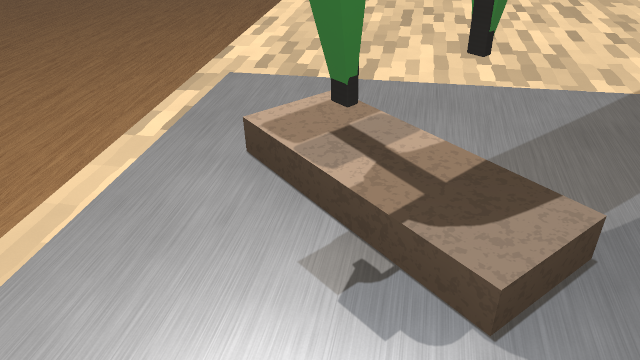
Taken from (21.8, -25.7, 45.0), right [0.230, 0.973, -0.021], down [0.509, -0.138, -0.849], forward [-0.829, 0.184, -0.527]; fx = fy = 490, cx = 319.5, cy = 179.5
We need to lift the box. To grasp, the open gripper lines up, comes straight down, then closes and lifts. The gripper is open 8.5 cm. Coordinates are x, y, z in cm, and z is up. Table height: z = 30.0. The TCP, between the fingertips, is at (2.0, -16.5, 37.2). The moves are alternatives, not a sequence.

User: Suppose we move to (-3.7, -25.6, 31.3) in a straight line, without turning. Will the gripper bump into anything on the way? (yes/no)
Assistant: yes

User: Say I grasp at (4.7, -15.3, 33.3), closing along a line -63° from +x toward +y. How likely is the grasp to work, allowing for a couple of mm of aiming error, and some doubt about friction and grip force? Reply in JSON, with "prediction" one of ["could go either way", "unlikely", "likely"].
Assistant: {"prediction": "unlikely"}

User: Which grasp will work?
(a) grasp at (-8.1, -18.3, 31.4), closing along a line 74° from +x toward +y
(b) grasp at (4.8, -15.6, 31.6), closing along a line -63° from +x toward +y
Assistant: (b)
